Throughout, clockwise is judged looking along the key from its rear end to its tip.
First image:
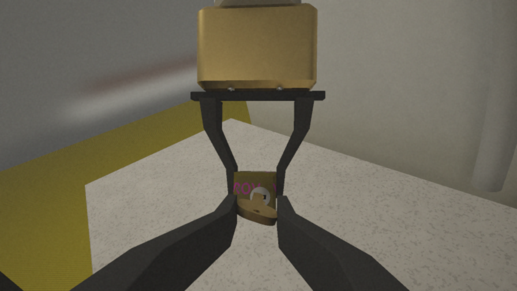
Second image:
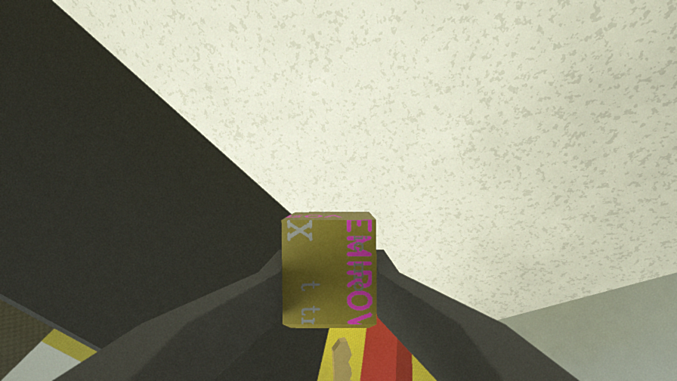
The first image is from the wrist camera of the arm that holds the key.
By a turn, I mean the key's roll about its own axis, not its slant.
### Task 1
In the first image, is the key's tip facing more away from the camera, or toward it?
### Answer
Away
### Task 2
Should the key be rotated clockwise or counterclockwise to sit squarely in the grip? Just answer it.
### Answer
Counterclockwise
